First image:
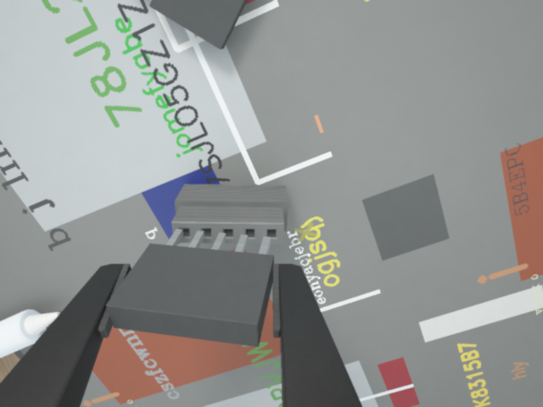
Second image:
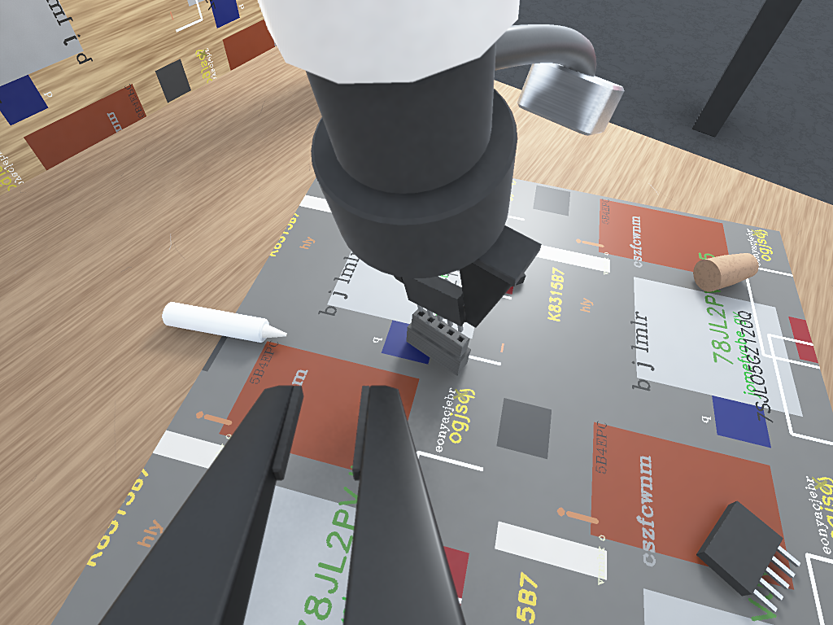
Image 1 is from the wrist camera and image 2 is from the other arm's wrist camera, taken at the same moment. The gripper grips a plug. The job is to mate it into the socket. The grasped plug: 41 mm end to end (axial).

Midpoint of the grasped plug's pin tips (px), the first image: (222, 235)
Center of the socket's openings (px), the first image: (228, 233)
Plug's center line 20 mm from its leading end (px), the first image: (205, 272)
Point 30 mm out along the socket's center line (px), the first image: (218, 282)
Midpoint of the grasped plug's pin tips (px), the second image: (440, 320)
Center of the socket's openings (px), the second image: (440, 326)
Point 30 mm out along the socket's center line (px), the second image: (445, 298)
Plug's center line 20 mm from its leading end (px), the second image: (436, 302)
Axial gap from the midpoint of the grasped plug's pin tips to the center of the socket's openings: 4 mm
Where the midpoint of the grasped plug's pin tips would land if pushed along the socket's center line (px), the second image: (439, 323)
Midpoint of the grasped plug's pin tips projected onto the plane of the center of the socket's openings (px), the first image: (223, 230)
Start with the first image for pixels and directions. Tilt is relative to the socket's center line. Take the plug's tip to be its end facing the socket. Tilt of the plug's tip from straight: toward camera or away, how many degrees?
Toward, 9°
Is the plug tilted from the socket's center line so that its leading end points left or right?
Right
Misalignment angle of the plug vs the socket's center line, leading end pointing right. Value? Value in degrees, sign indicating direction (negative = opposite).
7
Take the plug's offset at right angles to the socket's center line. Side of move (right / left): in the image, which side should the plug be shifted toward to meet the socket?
Right
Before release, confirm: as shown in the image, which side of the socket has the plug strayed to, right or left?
Left
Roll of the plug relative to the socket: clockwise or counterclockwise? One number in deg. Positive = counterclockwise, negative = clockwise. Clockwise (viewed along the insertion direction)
1
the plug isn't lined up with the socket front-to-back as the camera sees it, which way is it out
forward, toward the camera
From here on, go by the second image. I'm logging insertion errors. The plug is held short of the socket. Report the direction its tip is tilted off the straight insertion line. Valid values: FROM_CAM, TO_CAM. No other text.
FROM_CAM
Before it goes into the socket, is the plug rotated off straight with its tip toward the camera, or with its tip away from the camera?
It's rotated with its tip away from the camera.
